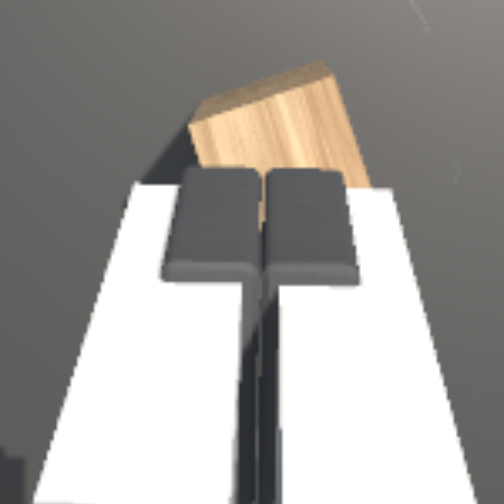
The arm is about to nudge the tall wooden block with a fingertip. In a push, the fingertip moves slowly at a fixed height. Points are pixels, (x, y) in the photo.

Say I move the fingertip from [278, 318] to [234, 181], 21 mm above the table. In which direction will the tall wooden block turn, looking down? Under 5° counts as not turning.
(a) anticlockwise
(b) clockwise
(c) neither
b
